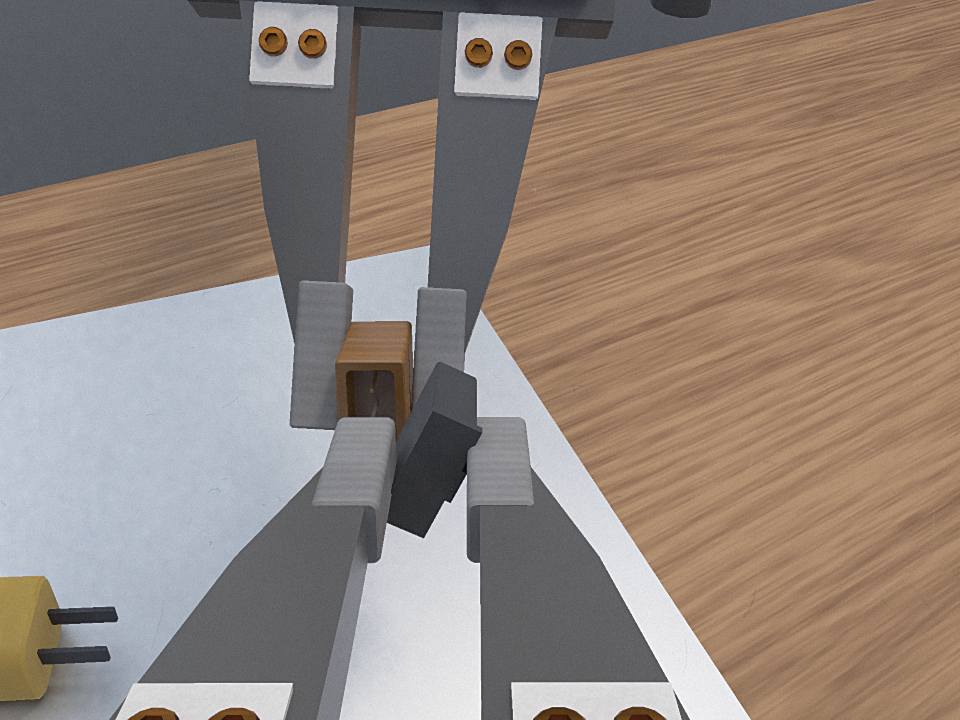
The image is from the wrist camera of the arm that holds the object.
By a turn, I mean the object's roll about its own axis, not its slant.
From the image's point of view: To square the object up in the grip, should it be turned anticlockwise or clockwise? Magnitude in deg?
27 degrees anticlockwise
